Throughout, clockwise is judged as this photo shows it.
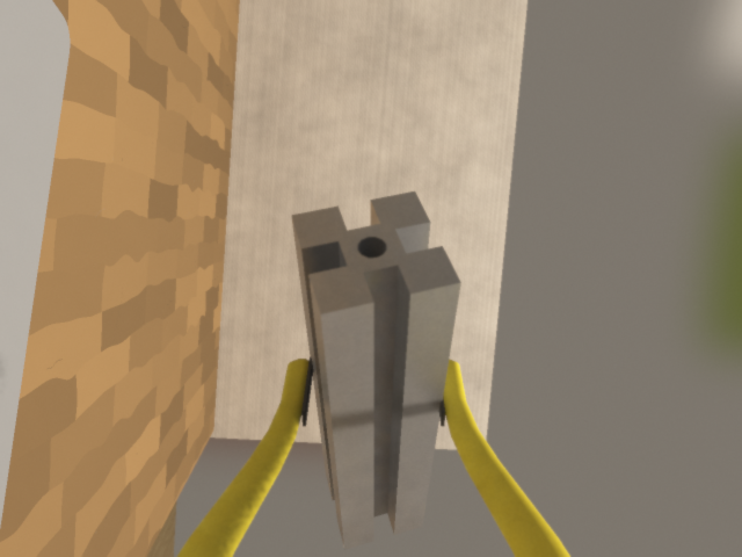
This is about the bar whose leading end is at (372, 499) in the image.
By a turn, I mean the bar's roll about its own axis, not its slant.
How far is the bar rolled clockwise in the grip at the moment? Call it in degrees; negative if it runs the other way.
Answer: -16
